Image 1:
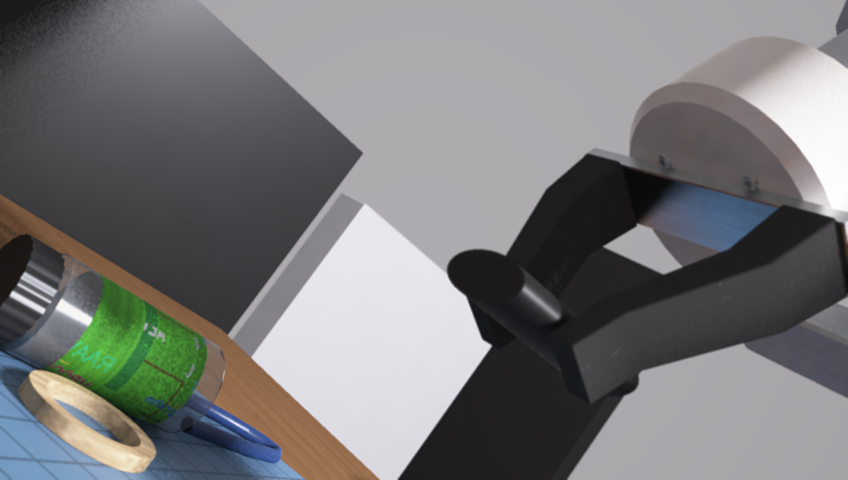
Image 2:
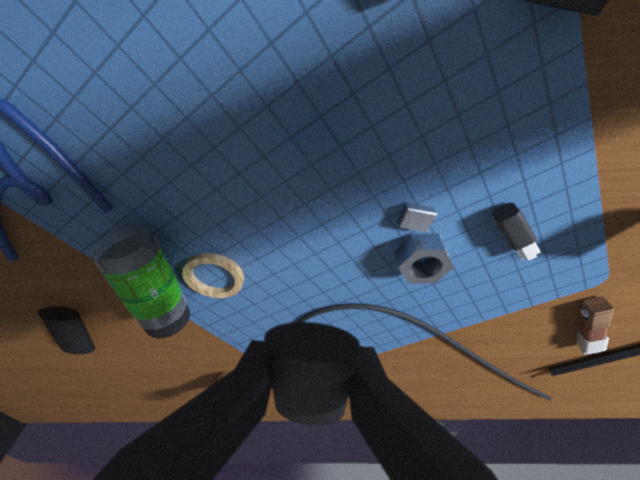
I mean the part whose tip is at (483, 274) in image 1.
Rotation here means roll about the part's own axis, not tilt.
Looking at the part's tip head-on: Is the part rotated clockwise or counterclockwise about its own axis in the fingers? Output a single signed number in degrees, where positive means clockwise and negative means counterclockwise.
-3

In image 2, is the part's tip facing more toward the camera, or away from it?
Away

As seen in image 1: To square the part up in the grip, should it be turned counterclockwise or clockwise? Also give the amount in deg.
Clockwise, 3°

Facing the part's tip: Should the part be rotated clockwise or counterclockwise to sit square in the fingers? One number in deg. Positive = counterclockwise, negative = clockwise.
-3

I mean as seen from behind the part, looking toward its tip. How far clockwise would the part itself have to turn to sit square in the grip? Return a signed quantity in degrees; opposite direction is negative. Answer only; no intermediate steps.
-3
